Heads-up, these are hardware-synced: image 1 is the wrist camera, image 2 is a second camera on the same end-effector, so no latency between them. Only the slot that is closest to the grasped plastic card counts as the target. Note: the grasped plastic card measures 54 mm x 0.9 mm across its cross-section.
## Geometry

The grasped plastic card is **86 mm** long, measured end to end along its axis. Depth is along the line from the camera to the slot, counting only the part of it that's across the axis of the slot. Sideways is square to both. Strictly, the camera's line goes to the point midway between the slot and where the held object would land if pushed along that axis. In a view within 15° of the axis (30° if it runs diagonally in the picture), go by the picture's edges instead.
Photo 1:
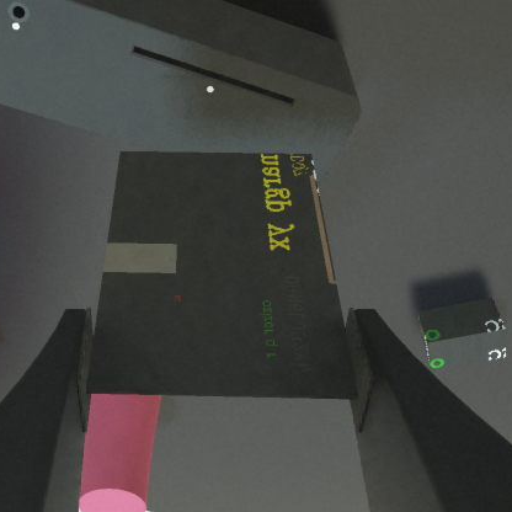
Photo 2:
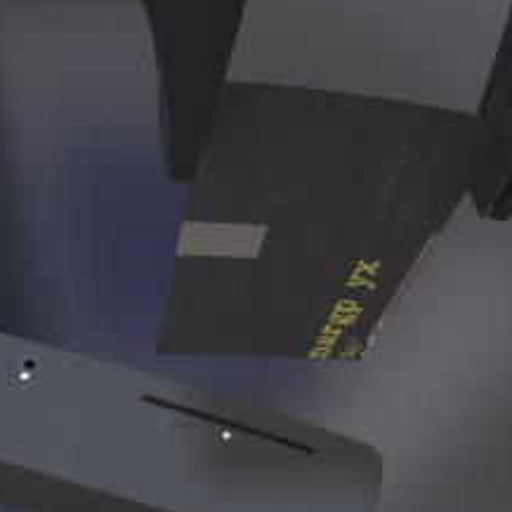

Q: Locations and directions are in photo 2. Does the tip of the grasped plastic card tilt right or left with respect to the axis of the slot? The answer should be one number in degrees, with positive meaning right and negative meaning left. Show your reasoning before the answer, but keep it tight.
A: Tip at (260, 355)
50 mm back along its center line: (314, 229)
If it were straight, that would be at (314, 229)
The difference has a component of 0.0 px left
At about 5.03 px/mm, that's 0.0 / 5.03 = 0.0 mm
Its tail end leans asin(0.0 / 50) = 0° that way
Answer: 0
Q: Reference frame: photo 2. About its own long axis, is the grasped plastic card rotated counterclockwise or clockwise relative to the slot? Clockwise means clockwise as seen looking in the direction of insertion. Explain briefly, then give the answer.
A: Across its tip, its midline runs from (161, 353) to (353, 359)
Matched to the slot, that would run from (164, 326) to (354, 386)
So it's rolled about 19° counterclockwise
Answer: counterclockwise
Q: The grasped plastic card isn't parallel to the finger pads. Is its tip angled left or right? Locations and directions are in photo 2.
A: right
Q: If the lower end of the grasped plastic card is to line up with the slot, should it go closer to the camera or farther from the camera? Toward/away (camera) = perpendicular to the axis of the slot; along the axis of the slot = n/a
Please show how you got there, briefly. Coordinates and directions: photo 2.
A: Photo 2: tip at (260, 355), slot at (229, 423)
Photo 1: tip at (215, 153), slot at (215, 76)
Let g be the gap along the axis, d the offset away from photo 2's camera, and s the offset to the right in photo 2
s ≈ 0.2 mm
In photo 2 it looks 19.3 mm out along the axis: 0.48 g + 0.88 d = 19.3
In photo 1 it looks 20.8 mm out along the axis: 0.46 g - 0.76 d + 0.45 s = 20.8
Solving: g = 42.7 mm, d = -1.4 mm
Answer: farther
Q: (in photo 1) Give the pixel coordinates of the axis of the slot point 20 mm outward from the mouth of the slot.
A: (216, 108)
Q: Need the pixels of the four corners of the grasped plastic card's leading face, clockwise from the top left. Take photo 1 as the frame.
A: (125, 150), (306, 153), (306, 156), (125, 153)
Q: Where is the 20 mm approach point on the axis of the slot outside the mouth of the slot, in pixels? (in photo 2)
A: (243, 392)
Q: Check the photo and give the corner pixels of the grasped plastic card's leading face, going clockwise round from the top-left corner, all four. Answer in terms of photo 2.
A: (161, 351), (353, 357), (353, 360), (161, 354)
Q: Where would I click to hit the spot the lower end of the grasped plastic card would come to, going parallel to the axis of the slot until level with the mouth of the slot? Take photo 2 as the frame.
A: (228, 426)
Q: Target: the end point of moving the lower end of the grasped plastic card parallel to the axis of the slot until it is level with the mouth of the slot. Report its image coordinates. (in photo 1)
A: (213, 80)
